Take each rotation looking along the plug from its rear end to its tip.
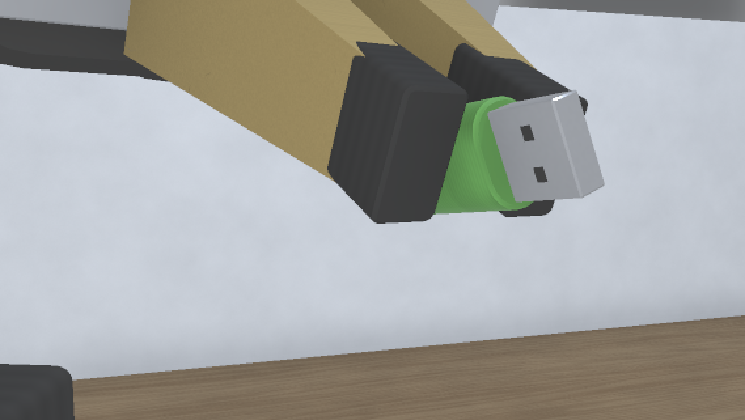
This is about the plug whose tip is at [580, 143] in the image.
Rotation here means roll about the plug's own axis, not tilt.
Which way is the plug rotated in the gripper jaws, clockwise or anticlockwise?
clockwise
